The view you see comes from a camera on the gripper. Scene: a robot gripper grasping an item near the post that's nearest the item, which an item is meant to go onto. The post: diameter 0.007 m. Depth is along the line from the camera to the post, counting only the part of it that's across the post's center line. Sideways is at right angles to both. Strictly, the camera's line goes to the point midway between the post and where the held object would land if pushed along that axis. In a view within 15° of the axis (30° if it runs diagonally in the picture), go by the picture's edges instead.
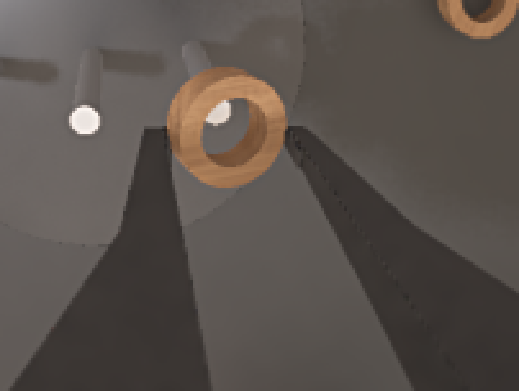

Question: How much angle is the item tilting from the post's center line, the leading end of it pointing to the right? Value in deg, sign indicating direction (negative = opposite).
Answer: -15.5
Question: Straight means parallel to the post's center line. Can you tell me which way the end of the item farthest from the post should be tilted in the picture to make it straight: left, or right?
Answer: Left
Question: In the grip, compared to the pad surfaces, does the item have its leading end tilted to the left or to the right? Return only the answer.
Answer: Left
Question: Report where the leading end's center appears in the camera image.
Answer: (218, 120)
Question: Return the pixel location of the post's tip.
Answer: (216, 110)
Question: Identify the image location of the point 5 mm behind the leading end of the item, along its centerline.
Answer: (226, 127)
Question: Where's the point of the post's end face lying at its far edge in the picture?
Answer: (221, 123)
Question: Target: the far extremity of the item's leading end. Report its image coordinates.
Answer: (234, 167)
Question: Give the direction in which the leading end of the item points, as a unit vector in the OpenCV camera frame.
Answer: [-0.29, -0.27, 0.92]
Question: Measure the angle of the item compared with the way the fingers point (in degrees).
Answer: 16.7
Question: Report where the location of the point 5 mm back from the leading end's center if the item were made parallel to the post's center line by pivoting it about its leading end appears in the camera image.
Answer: (221, 127)
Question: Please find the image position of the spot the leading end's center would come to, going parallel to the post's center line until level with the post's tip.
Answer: (216, 114)
